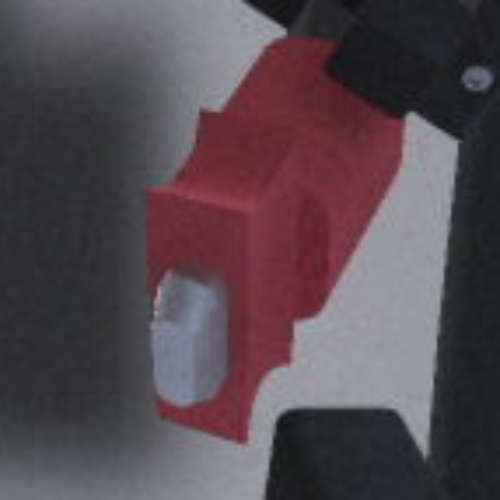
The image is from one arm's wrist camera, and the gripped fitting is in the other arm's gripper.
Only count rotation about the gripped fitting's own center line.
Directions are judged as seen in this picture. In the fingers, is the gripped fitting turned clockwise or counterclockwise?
Counterclockwise
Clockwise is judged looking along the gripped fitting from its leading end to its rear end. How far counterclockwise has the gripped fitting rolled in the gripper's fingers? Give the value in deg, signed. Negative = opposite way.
28
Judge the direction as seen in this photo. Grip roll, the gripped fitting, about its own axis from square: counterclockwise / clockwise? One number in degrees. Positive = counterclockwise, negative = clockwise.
28
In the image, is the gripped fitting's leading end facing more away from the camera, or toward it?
Toward
